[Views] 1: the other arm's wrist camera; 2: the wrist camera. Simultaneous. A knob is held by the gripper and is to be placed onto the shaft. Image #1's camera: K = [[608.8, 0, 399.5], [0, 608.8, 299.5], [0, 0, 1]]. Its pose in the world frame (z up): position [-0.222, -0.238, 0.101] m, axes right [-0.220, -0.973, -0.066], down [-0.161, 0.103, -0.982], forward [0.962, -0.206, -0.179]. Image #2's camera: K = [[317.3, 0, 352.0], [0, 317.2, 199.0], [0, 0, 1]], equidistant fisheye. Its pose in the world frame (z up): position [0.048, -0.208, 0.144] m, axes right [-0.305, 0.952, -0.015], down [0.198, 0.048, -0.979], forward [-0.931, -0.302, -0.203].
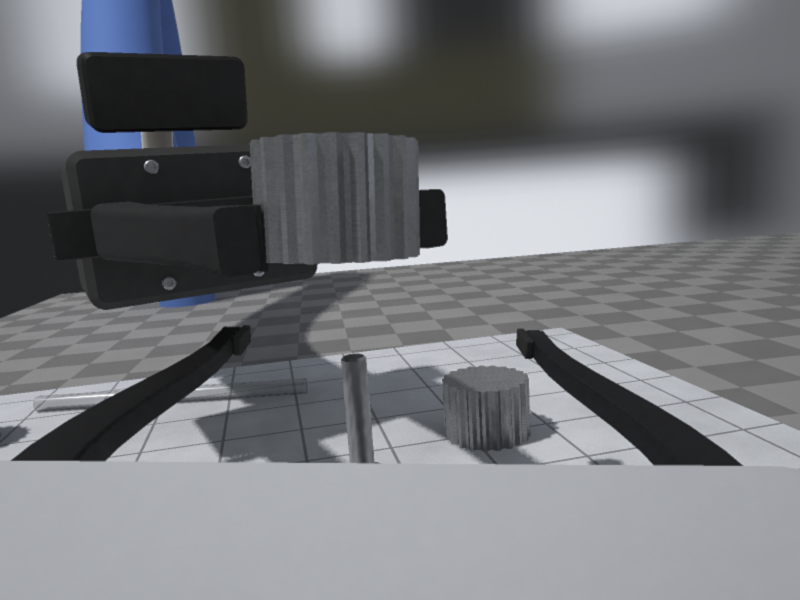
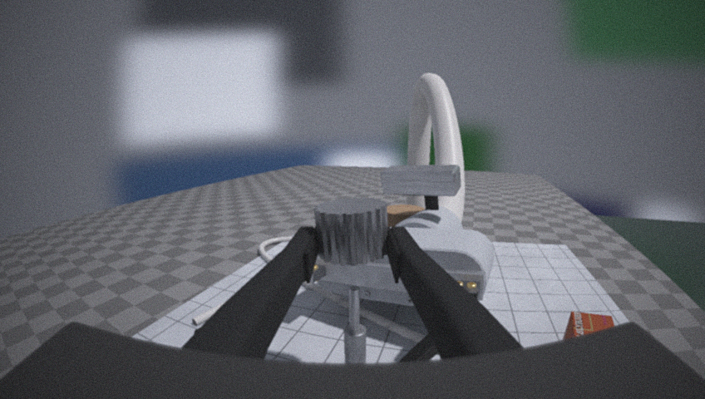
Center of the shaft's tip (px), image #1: x=353, y=356
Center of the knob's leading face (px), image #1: x=339, y=256
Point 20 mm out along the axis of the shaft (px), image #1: x=345, y=264
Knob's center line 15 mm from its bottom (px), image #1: x=336, y=185
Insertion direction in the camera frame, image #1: [0.07, 0.98, 0.18]
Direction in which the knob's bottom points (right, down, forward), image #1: [0.02, 0.99, 0.15]
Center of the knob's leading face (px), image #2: x=353, y=251
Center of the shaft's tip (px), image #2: x=354, y=287
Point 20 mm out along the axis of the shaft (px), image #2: x=353, y=252
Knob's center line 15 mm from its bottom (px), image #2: x=351, y=222
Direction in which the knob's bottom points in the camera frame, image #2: [0.07, 0.98, 0.21]
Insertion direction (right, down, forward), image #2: [0.02, 0.98, 0.20]
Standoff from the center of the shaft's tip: 21.4 mm
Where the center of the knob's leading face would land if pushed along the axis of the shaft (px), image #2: x=354, y=290
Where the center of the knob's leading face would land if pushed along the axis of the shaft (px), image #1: x=347, y=353

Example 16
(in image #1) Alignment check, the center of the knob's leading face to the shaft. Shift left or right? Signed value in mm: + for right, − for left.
1.3

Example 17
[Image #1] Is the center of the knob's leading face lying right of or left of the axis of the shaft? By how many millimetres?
1.3 mm left

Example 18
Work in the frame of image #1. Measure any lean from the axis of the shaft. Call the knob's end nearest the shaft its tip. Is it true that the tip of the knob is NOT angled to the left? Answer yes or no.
no

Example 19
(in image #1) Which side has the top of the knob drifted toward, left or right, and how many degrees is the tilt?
Right, 3°

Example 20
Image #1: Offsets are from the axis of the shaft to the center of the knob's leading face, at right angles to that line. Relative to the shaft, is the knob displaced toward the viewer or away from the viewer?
Away from the viewer

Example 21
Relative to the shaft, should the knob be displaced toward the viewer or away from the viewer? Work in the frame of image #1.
Toward the viewer

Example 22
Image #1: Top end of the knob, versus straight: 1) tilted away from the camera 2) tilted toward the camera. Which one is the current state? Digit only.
1

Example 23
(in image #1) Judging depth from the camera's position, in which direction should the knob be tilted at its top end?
Toward the camera's position
